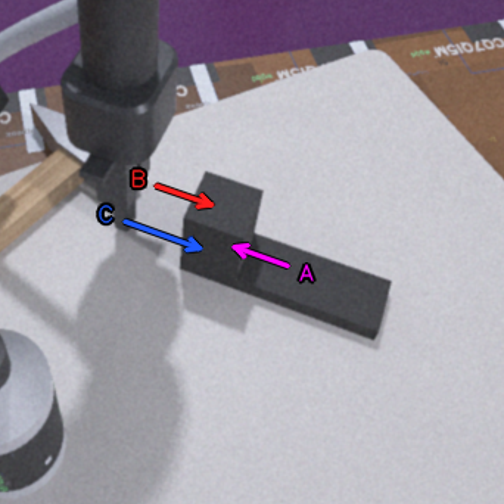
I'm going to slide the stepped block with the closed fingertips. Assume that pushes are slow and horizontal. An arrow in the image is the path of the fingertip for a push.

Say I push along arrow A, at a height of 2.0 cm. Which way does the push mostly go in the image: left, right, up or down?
left

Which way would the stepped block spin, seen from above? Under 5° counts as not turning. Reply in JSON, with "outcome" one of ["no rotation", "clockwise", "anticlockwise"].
{"outcome": "no rotation"}
